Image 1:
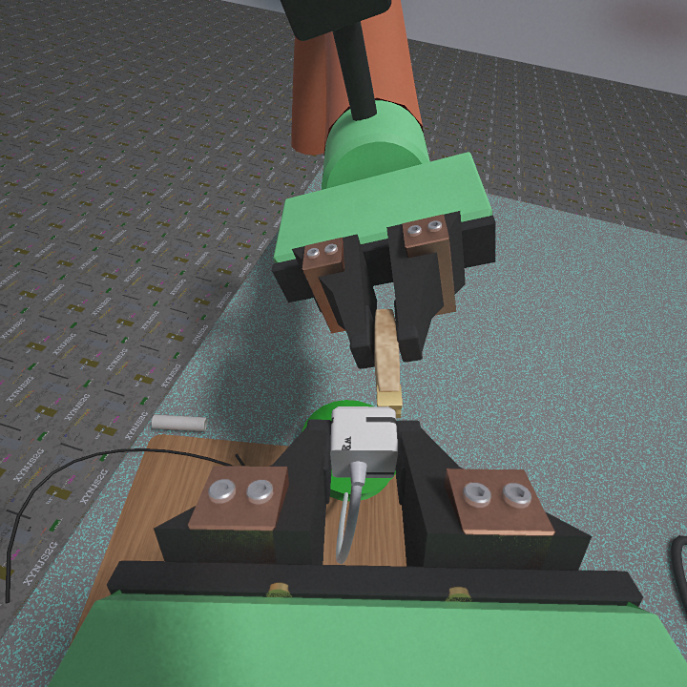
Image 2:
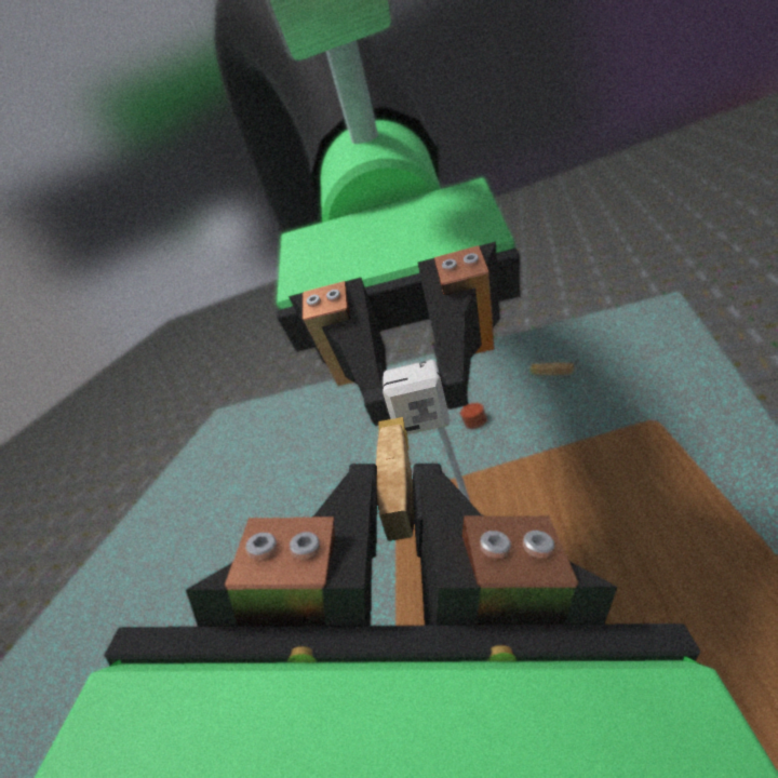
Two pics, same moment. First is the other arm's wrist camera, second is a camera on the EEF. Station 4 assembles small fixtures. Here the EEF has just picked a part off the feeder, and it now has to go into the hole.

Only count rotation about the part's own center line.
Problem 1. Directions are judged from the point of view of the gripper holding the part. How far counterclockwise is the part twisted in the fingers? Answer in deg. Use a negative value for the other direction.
12.8

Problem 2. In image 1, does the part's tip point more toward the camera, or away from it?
Toward
